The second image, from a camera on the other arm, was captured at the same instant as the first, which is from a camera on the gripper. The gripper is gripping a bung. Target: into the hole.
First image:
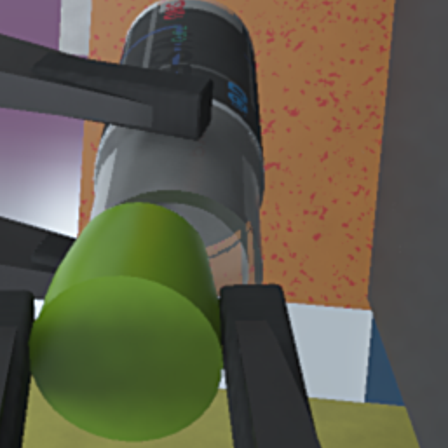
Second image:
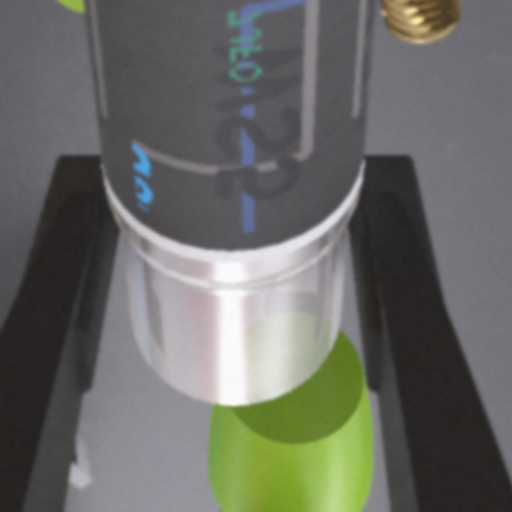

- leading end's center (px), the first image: (141, 262)
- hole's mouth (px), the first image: (171, 271)
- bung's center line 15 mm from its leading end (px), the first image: (132, 313)
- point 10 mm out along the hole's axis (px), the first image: (169, 302)
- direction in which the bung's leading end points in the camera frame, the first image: [0.10, -0.29, 0.95]
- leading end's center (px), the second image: (293, 374)
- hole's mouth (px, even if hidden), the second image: (236, 303)
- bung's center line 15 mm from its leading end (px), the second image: (291, 423)
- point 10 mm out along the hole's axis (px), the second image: (236, 337)
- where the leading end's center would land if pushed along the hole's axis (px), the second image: (294, 331)
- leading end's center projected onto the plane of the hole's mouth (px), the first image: (146, 225)

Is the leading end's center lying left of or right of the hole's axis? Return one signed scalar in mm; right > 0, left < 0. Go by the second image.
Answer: 10

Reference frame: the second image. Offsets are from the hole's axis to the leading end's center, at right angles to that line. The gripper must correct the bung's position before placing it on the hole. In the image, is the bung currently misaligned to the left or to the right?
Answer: To the right

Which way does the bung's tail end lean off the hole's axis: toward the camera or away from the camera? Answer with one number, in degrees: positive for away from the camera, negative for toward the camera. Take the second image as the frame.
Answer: -1

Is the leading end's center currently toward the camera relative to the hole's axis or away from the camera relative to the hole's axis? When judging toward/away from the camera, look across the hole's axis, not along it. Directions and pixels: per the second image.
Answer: toward

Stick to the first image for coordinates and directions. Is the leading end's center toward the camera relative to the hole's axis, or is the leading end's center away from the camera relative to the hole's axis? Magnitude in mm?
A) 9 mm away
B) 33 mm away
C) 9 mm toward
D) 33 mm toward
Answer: C

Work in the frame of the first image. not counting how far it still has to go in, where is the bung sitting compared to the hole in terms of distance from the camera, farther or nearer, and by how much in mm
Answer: nearer, 9 mm
